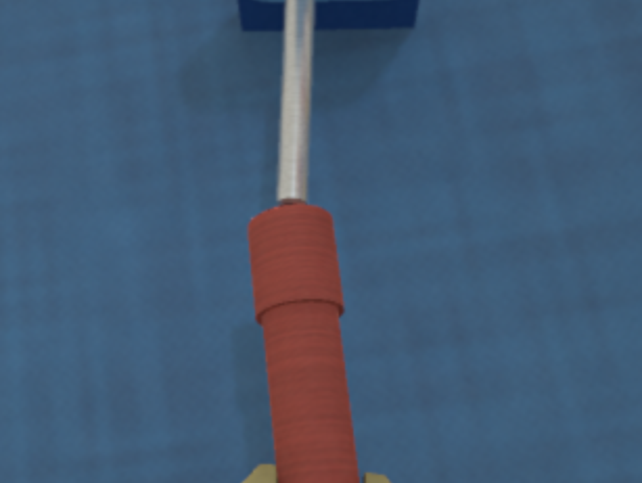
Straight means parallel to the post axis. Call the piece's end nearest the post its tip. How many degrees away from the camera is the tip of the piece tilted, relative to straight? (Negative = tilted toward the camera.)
3°

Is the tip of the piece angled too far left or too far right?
Too far left

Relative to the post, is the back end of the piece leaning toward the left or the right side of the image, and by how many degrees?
Toward the right side, 8 degrees
